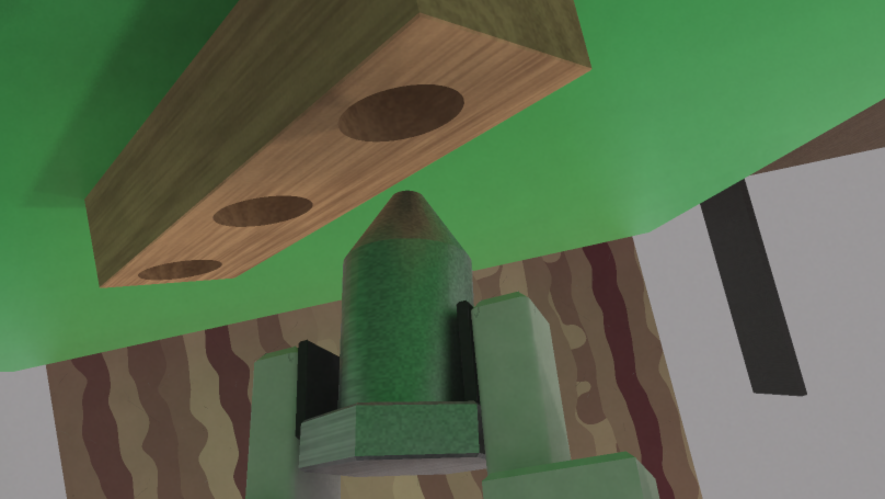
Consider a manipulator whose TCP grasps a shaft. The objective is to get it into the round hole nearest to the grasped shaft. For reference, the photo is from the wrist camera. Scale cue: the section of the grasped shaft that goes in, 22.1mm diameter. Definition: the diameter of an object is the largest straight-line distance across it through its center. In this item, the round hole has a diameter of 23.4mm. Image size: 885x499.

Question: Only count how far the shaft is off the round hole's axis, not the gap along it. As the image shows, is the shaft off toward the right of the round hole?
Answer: No
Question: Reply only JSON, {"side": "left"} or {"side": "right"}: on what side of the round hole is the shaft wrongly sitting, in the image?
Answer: {"side": "left"}
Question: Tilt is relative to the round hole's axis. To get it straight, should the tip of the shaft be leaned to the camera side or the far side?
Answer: Lean it 15° to the camera side.
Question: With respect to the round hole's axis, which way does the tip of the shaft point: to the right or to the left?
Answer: right
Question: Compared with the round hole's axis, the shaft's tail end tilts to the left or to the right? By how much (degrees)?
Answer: left, 11°
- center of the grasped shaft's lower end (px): (407, 198)
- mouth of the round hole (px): (402, 115)
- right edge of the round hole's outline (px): (464, 102)
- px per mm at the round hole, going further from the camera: 2.2
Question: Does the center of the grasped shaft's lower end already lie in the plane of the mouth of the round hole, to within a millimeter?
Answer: no
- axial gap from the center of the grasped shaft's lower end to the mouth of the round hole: 15.3 mm
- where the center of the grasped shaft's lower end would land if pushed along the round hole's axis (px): (389, 119)
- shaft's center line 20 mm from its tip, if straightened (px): (432, 305)
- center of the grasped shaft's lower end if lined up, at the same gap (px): (420, 195)
